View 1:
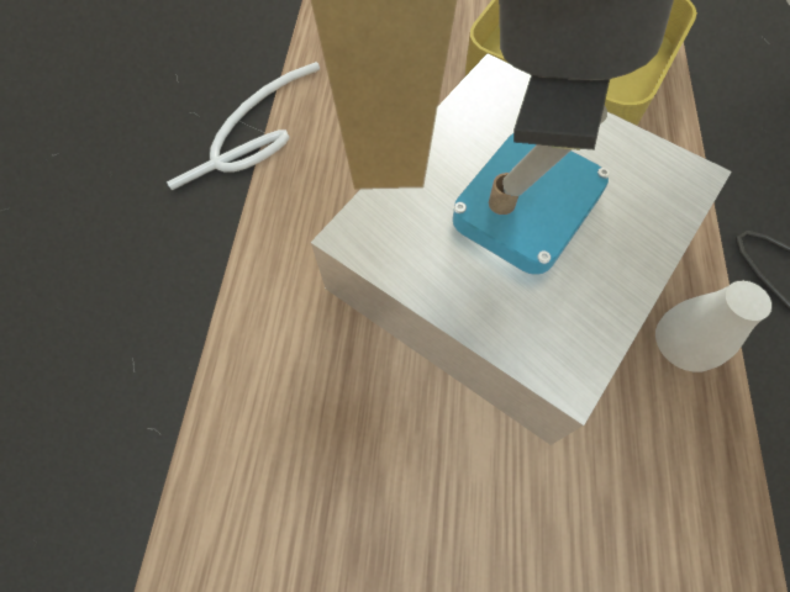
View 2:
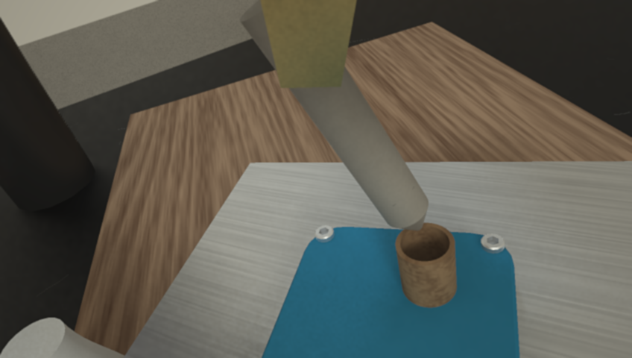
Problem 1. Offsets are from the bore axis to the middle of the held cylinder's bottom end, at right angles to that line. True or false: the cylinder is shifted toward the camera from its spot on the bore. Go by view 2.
False

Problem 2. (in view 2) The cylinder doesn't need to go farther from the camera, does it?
No, it doesn't.

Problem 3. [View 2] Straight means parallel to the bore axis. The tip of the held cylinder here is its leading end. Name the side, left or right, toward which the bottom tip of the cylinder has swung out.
right

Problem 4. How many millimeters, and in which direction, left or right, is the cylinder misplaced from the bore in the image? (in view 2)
1.2 mm, left

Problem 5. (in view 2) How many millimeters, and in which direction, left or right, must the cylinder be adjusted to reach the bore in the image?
1.2 mm, right

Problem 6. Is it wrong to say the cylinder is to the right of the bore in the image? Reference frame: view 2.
Yes
